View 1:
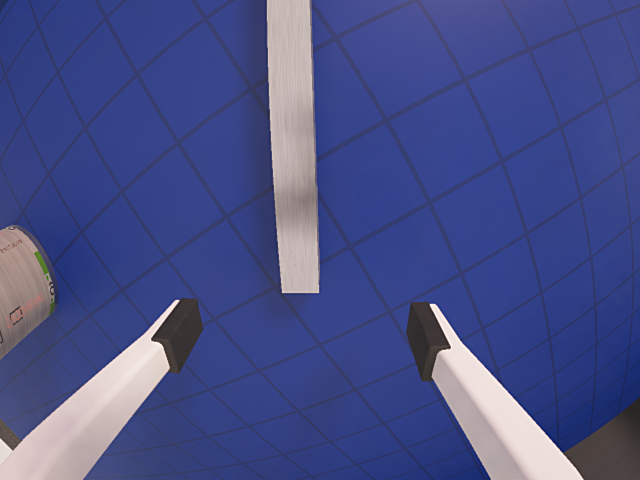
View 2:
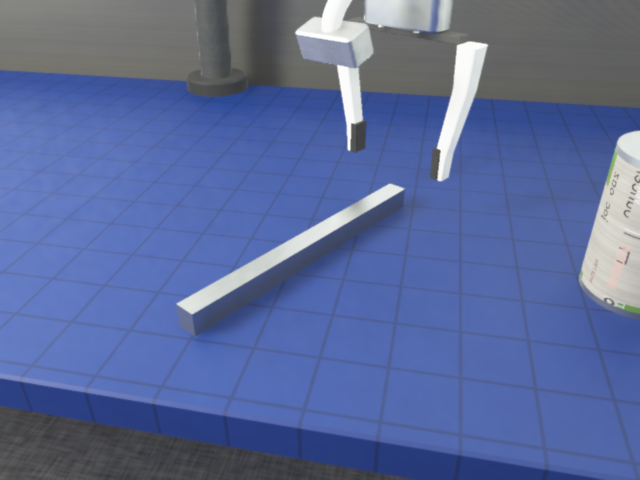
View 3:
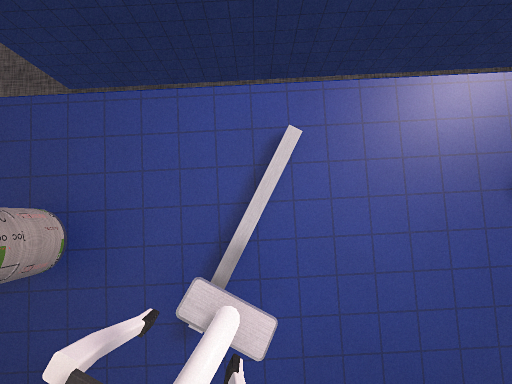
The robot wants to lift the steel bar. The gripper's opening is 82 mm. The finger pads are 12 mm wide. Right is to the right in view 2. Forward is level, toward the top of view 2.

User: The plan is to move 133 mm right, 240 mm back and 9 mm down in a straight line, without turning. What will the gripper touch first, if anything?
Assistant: Nothing
